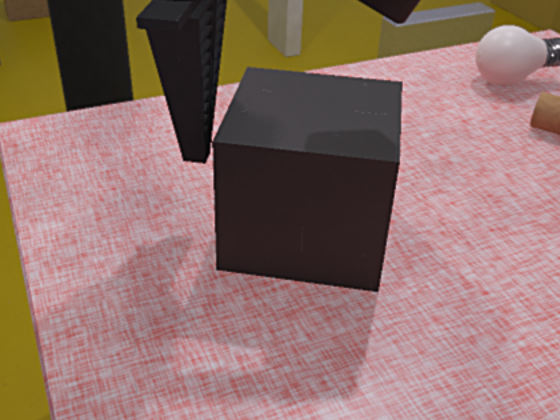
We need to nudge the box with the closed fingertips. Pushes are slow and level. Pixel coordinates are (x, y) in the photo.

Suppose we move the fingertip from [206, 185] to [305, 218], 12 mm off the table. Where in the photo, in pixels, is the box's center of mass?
[310, 174]

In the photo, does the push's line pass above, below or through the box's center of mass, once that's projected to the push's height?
Through it

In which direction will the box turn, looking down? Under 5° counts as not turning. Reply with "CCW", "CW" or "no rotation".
no rotation
